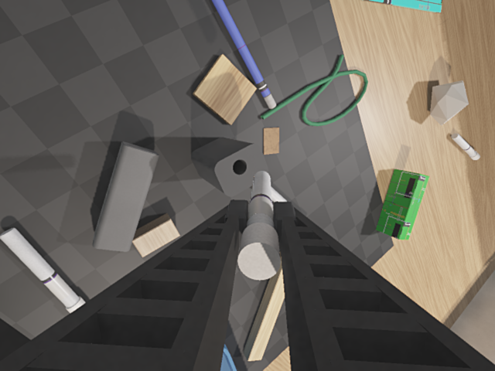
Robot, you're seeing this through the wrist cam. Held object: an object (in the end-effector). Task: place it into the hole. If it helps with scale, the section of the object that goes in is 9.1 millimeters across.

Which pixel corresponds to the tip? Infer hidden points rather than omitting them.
[261, 178]

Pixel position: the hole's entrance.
[239, 167]

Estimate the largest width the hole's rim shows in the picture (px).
16 px

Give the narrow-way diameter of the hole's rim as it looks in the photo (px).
14 px

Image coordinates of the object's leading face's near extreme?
[255, 174]

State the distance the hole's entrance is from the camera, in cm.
17.7 cm

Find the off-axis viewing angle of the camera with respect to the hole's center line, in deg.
27°

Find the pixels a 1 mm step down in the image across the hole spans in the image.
1.5

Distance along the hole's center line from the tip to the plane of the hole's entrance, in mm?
35 mm

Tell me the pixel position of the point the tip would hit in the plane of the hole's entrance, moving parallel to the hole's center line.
[236, 167]

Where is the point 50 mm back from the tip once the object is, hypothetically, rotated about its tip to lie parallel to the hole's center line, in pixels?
[325, 205]

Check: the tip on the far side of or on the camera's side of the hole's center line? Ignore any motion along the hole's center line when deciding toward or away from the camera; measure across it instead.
camera's side

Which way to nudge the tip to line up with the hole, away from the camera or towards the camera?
away

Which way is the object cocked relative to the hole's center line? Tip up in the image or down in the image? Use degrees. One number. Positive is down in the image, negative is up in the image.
-14

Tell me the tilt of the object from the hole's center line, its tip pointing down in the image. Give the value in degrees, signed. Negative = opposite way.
-14

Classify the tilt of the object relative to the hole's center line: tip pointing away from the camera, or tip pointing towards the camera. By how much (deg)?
away, 27°

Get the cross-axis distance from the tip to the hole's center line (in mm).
3 mm
